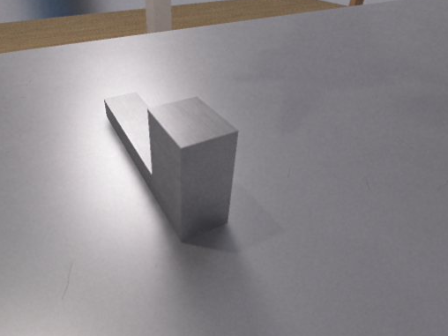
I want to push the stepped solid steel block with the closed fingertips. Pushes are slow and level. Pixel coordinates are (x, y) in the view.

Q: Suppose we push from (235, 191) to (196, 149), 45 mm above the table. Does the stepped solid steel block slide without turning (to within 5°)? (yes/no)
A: yes
